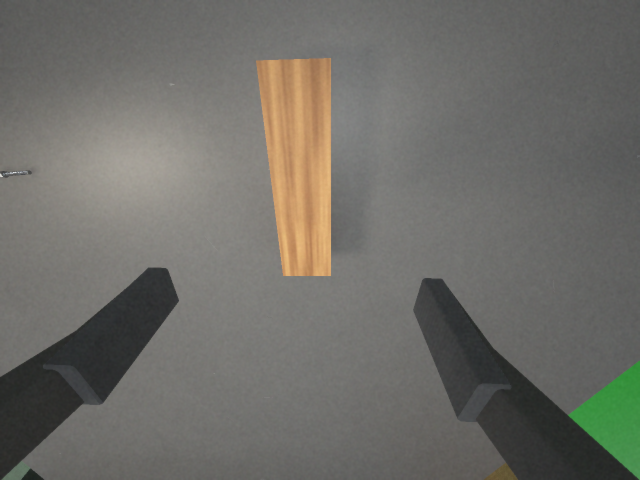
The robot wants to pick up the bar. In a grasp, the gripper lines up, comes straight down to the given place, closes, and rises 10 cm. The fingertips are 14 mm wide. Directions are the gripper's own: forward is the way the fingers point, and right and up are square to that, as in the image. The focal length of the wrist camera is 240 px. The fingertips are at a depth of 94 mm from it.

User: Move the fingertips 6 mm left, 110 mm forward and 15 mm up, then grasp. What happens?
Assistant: It's held firmly, and lifts cleanly.

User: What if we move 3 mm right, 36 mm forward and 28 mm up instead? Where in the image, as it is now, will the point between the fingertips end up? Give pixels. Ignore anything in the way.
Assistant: (309, 190)

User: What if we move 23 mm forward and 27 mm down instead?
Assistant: (301, 299)

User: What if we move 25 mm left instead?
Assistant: (230, 287)

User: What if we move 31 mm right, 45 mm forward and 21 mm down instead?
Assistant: (356, 268)

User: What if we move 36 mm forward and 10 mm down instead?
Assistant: (303, 259)

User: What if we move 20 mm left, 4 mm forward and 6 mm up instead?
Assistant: (246, 269)

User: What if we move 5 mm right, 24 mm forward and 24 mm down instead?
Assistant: (310, 294)
